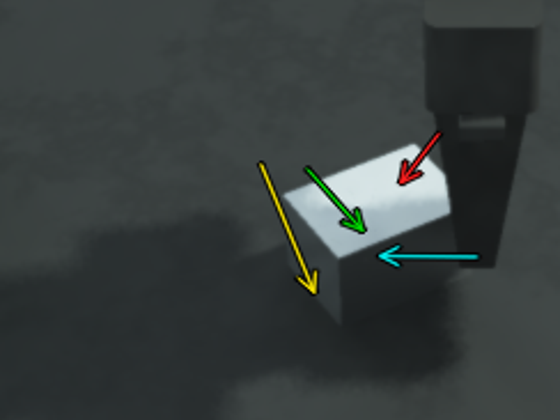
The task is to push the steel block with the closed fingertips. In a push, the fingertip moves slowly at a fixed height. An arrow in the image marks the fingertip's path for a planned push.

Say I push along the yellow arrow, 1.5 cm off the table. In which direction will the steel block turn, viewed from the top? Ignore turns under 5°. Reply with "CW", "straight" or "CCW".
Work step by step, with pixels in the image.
The push goes from (261, 164) to (313, 291).
In the image, it goes mostly down.
The center of mass is at (378, 234).
The push's line passes left of the center of mass.
Pushing down, left of the center of mass, turns it counterclockwise.
Answer: CCW
